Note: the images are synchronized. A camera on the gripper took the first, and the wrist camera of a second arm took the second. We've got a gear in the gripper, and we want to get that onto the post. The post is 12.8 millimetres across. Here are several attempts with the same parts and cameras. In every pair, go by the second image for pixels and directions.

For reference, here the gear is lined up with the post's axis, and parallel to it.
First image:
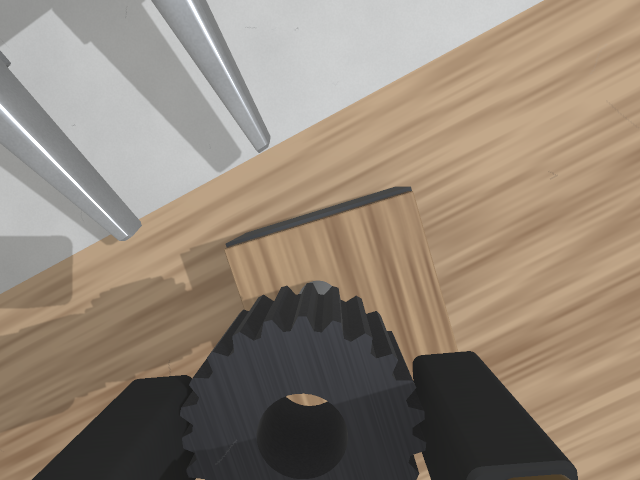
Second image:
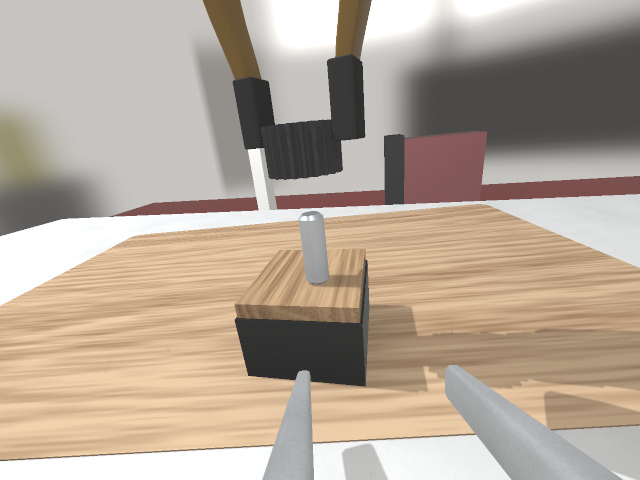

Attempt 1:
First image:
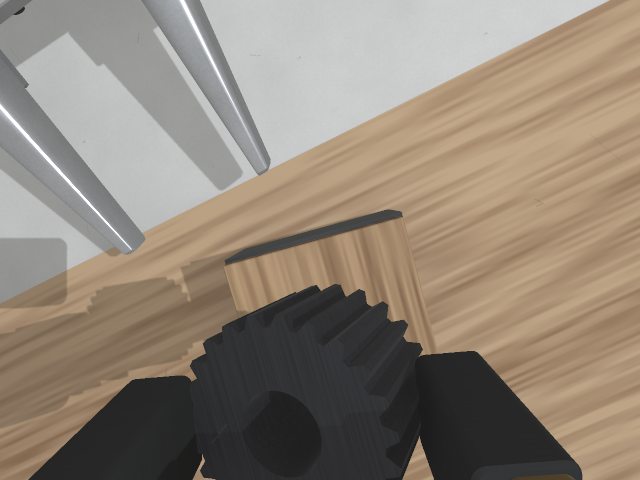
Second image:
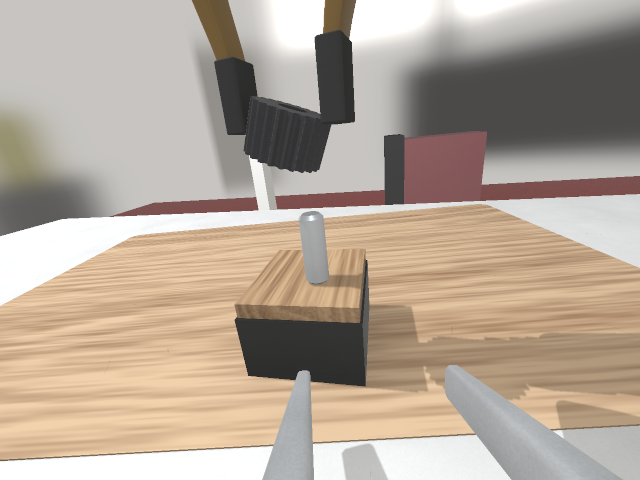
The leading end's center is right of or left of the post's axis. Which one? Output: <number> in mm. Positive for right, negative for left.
-10.0
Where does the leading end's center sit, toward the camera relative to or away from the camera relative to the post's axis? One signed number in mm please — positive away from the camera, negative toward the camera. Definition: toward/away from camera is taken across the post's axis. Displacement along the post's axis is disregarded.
-0.7
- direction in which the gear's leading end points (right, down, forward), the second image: [-0.26, 0.84, 0.47]
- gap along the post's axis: 27.9 mm

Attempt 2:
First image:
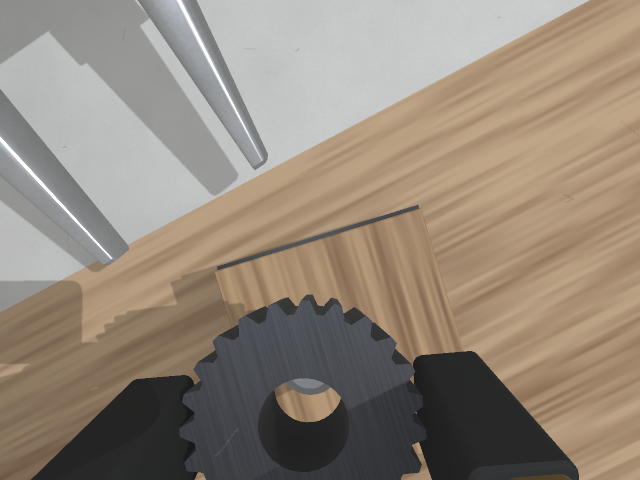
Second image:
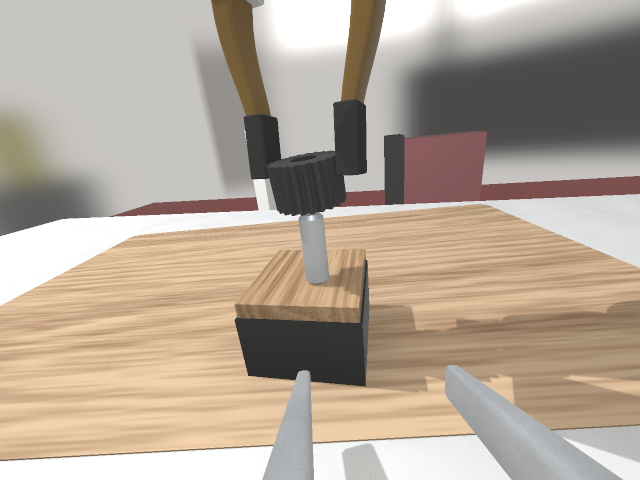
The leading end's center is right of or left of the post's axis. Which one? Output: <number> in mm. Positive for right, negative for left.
1.2
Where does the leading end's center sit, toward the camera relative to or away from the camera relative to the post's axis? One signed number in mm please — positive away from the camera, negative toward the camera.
2.1
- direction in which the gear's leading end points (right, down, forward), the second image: [0.17, 0.89, 0.42]
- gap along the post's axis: 4.9 mm

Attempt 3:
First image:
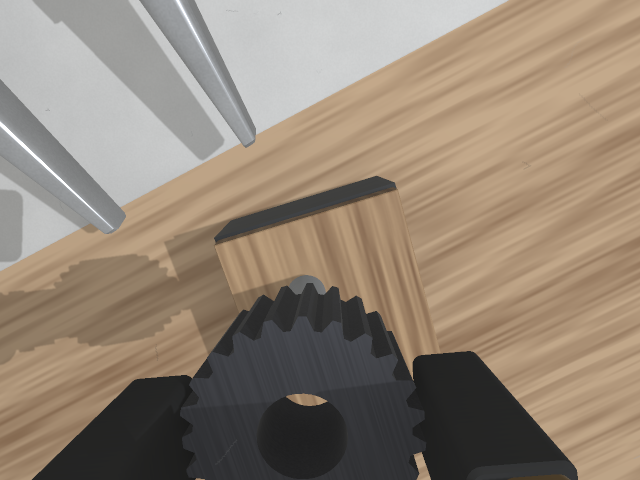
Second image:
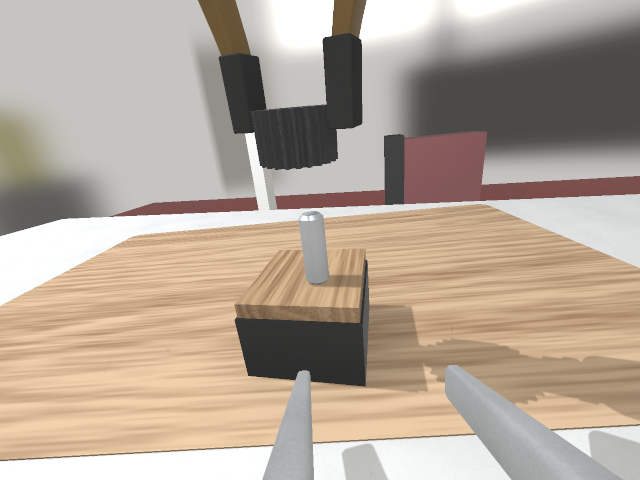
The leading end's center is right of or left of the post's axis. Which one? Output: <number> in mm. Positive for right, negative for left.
-2.5
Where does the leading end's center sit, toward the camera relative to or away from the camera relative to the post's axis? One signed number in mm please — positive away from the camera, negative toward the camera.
-4.3
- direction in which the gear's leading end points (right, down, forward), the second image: [0.08, 0.89, 0.45]
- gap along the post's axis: 26.4 mm
